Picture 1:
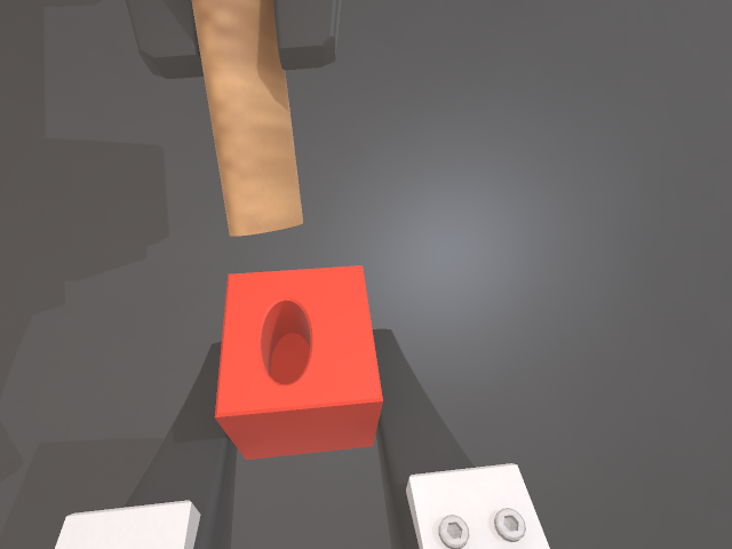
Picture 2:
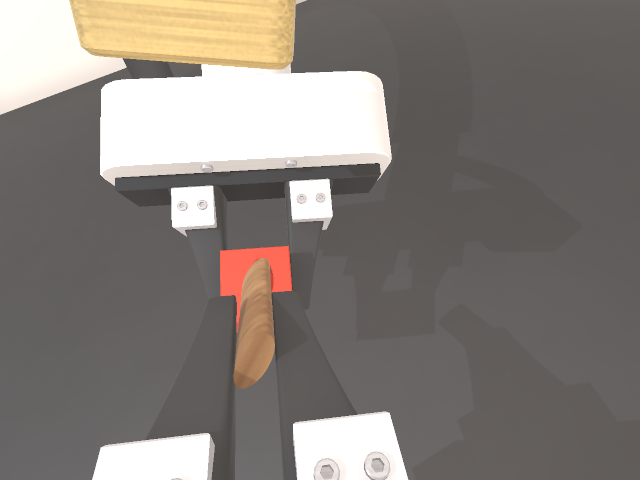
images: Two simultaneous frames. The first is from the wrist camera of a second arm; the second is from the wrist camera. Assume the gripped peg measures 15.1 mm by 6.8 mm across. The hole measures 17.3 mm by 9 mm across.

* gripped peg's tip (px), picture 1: [269, 228]
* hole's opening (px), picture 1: [285, 338]
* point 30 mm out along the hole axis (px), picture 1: [259, 219]
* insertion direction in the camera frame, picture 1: [-0.03, 0.59, 0.81]
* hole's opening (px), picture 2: [261, 279]
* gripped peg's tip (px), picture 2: [255, 277]
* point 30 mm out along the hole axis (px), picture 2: [253, 254]
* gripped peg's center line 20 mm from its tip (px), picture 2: [255, 309]
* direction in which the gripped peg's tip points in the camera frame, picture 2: [-0.14, -0.35, 0.93]
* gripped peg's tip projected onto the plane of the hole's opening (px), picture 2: [261, 293]
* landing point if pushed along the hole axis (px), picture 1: [286, 312]

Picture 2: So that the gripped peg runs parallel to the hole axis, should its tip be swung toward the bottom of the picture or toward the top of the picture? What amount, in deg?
40° down

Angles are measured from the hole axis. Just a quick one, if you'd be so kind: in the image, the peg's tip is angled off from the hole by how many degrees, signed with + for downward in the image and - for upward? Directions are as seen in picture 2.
-40°

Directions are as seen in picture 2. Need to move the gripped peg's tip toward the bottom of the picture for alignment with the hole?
no

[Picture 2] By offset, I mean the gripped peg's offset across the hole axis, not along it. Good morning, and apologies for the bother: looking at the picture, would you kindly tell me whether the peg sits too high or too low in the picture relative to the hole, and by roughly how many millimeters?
Too low, by 5.5 mm

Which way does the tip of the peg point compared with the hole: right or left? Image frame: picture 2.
Left

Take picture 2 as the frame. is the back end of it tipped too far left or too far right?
right

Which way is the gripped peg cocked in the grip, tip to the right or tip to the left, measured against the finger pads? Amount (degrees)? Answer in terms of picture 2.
0°

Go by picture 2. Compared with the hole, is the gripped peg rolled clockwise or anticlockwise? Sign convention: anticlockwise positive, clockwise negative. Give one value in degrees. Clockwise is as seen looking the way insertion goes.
-29

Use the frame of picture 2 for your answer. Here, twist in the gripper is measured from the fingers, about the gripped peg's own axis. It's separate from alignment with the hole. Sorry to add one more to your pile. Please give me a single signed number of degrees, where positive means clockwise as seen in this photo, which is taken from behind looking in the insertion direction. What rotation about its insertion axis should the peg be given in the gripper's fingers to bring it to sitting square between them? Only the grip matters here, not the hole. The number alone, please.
-28

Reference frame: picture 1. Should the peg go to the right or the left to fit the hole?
It should go to the left.
